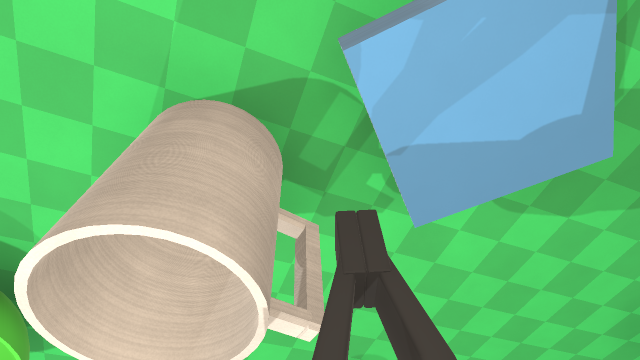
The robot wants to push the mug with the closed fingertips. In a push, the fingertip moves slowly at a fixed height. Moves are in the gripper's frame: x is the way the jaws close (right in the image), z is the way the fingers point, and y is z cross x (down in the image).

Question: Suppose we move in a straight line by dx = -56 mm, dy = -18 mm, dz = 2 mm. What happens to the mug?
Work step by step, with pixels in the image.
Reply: The push goes from (354, 229) to (218, 202).
In the image, it goes mostly left.
The center of mass is at (206, 216). Projected to the push's height, it's at (196, 243).
The push's line passes above the center of mass.
Pushing left, above the center of mass, turns it counterclockwise.
Answer: It slides, and turns counterclockwise by about 15° (seen from above).

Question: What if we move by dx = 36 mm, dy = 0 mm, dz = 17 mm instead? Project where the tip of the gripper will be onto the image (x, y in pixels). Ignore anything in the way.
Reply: (425, 200)

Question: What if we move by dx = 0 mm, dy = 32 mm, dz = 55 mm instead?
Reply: (341, 199)

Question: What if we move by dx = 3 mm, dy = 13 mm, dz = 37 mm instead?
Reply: (349, 194)

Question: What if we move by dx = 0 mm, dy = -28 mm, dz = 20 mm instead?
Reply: (351, 151)

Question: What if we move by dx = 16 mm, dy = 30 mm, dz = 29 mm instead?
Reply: (374, 227)

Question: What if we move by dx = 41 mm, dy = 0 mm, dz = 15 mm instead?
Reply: (437, 201)

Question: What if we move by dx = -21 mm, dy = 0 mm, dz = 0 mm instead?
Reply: (306, 231)
